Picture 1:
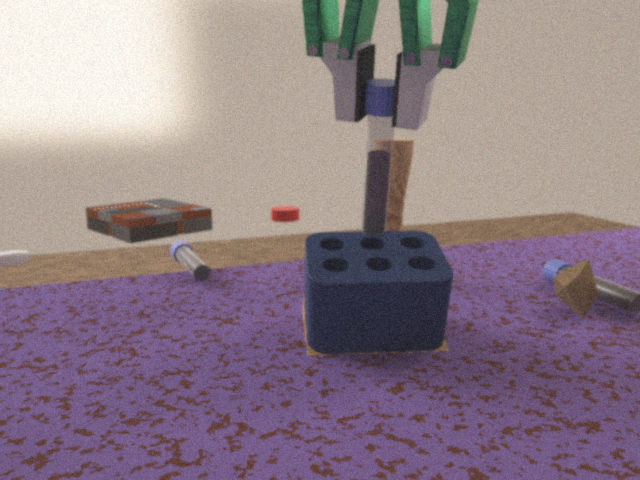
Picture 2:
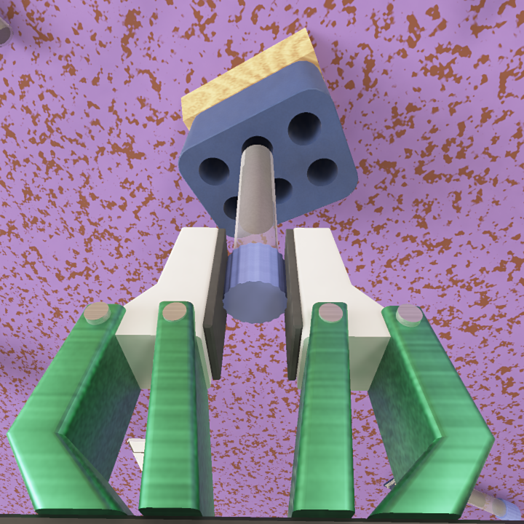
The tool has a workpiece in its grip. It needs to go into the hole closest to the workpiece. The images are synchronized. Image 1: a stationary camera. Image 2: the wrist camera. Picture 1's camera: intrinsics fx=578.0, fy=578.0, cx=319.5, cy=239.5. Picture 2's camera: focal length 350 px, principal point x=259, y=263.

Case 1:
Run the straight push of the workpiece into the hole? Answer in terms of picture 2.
Yes. It's lined up and straight, so push it straight in.
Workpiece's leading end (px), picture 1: x=373, y=231
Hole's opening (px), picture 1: x=372, y=243
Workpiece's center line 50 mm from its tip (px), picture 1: x=379, y=140
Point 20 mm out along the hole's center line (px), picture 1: x=374, y=209
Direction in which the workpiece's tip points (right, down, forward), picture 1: [-0.02, 0.88, 0.47]
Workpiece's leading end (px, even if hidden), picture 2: x=257, y=158
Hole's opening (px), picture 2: x=257, y=151
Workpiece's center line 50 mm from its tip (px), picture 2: x=256, y=234
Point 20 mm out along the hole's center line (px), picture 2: x=256, y=174
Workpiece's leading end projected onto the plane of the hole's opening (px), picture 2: x=257, y=151
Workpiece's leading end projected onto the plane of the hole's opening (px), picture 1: x=372, y=243
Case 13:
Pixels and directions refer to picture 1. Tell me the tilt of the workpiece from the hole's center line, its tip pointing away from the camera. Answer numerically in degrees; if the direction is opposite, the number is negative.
0
